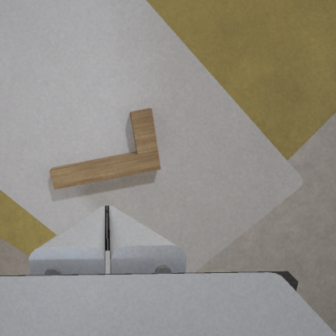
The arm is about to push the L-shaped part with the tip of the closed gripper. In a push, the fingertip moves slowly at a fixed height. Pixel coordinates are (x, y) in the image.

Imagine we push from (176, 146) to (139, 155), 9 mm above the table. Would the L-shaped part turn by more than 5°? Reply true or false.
false
